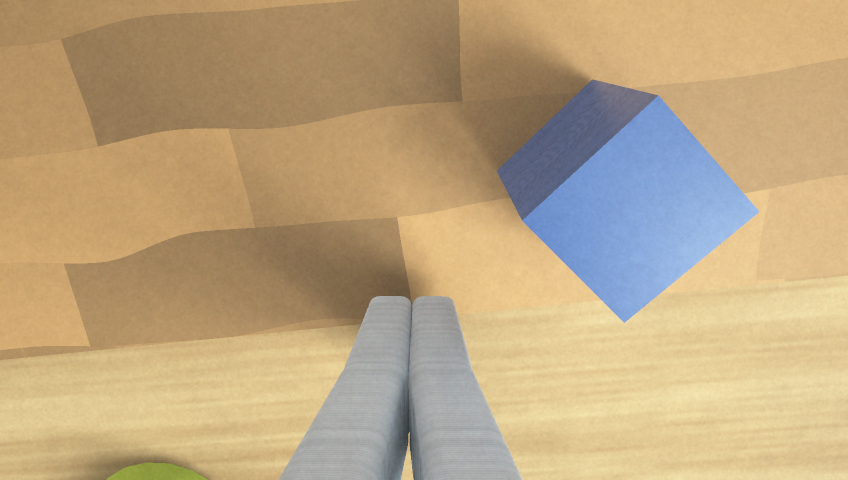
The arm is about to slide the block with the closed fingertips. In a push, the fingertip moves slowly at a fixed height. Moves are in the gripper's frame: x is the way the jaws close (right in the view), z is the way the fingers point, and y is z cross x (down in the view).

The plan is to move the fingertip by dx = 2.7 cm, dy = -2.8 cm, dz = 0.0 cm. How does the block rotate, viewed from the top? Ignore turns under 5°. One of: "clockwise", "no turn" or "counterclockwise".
no turn

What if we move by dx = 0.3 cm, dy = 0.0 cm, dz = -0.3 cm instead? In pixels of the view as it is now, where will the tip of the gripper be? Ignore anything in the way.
[424, 344]

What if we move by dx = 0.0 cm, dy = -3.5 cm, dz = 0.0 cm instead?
[410, 174]
